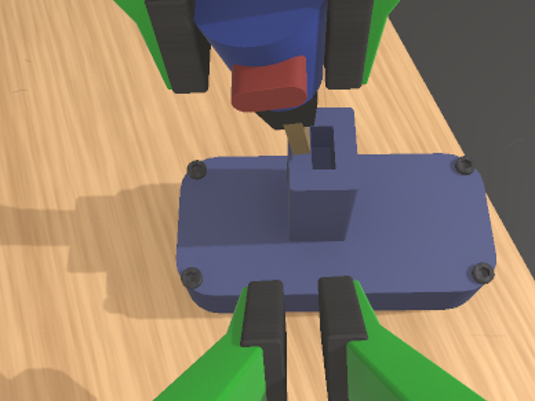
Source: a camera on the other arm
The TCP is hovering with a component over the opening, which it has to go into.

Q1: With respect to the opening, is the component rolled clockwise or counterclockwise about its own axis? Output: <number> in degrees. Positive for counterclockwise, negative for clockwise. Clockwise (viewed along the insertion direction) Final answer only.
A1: 0

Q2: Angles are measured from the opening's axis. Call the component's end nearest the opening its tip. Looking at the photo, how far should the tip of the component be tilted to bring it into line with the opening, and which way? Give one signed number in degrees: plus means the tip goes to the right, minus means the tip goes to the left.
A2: -11°

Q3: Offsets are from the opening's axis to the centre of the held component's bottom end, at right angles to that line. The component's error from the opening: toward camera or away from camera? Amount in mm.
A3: Away from camera, 1.2 mm.

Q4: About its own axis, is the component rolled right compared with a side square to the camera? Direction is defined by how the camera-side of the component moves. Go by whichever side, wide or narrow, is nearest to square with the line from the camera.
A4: no

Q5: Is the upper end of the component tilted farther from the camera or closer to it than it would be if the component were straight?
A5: farther
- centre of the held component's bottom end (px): [301, 136]
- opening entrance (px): [322, 147]
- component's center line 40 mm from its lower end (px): [270, 31]
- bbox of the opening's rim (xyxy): [310, 126, 335, 169]
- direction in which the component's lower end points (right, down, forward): [0.19, 0.45, 0.87]
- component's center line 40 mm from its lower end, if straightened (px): [306, 36]
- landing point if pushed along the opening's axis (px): [301, 142]
